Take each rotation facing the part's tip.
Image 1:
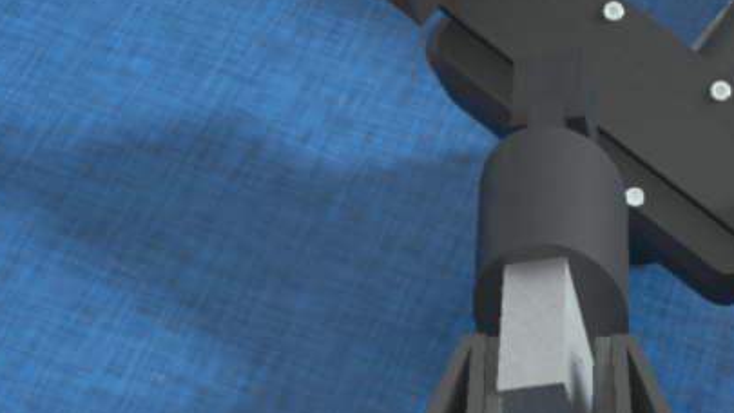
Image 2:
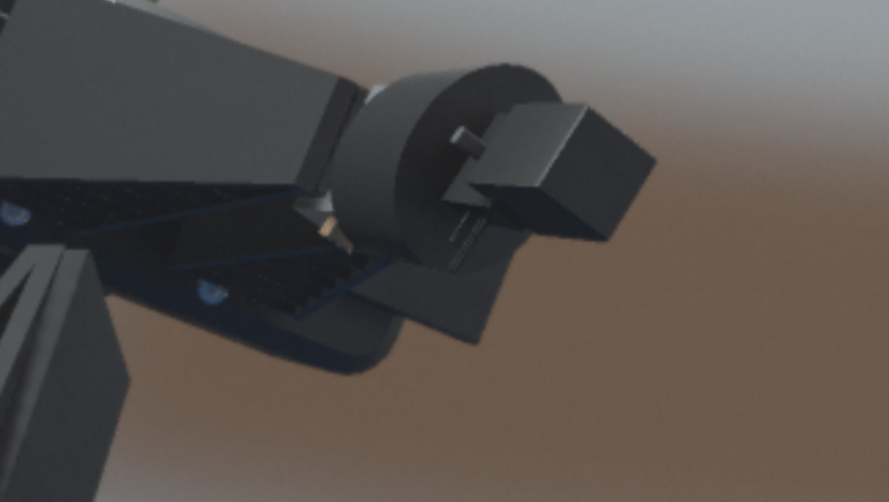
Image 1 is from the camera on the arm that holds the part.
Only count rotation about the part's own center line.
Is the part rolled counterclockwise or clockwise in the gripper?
Clockwise
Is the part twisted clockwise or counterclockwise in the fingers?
Clockwise
